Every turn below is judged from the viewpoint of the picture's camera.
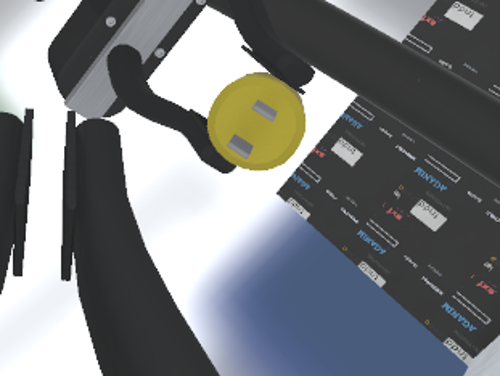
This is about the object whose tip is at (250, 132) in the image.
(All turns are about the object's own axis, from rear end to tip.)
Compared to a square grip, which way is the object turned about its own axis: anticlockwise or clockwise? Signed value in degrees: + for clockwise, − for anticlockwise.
-6
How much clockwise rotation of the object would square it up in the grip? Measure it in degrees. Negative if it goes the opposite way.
6
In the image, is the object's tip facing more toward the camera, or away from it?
Toward
